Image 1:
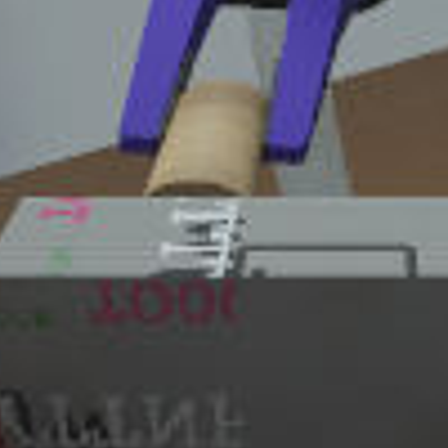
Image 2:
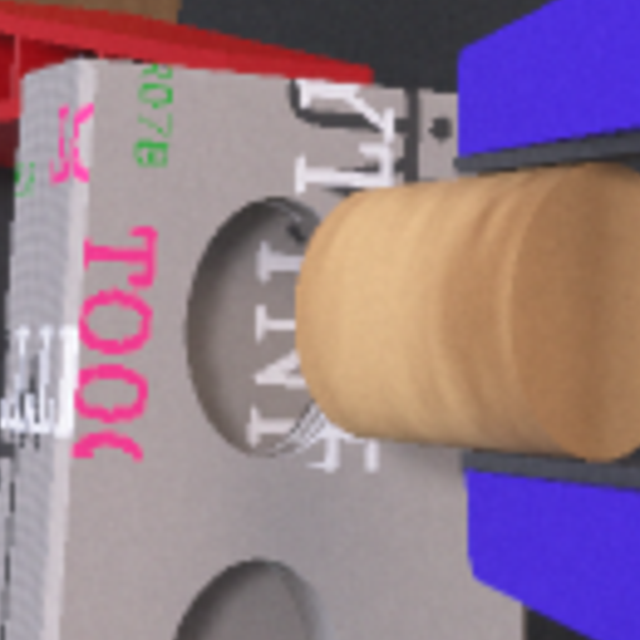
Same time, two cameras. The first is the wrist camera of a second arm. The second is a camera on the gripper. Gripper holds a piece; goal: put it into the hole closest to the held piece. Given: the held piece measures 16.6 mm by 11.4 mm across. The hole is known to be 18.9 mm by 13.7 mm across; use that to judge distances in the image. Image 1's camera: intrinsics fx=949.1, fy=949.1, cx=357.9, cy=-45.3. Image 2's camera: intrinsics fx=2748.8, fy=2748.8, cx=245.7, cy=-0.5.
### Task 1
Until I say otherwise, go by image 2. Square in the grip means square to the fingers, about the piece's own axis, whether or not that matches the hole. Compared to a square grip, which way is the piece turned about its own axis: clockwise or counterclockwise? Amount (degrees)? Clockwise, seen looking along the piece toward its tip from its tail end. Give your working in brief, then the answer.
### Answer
Across its tip, its midline runs from [367, 437] to [379, 190]
Square in the fingers, that would run from [376, 437] to [371, 190]
So it's rolled about 4° clockwise
=> Clockwise, 4 degrees
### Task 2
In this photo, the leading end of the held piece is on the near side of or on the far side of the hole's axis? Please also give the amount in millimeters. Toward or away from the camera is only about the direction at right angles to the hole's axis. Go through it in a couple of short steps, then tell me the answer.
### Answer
Image 2: tip at [373, 313], hole at [274, 327]
Image 1: tip at [194, 213], hole at [179, 295]
Let g be the gap along the axis, d the offset away from image 2's camera, and s the offset downward in image 2
s ≈ -1.0 mm
In image 2 it looks 6.6 mm out along the axis: 0.36 g + 0.93 d + 0.01 s = 6.6
In image 1 it looks 11.6 mm out along the axis: 0.65 g - 0.74 d + 0.16 s = 11.6
Solving: g = 18.2 mm, d = 0.1 mm
=> Far side, 0.1 mm
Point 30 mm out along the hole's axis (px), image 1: [212, 169]
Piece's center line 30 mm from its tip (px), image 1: [221, 113]
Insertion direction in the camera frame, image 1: [0.00, 0.34, -0.94]
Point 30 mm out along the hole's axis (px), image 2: [447, 328]
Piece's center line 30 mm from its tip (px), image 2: [583, 310]
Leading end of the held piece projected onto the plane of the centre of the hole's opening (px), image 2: [275, 313]
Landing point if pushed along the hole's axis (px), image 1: [172, 295]
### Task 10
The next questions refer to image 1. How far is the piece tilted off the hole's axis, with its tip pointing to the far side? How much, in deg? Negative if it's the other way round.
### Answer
0
